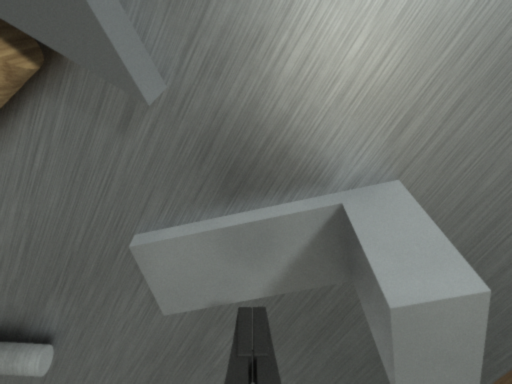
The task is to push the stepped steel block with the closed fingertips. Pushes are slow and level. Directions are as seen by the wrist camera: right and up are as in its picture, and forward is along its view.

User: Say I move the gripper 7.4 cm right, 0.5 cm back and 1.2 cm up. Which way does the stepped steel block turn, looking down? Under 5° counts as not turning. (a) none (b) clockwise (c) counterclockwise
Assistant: c

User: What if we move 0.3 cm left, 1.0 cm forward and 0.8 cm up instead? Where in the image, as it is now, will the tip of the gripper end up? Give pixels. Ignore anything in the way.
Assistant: (246, 294)
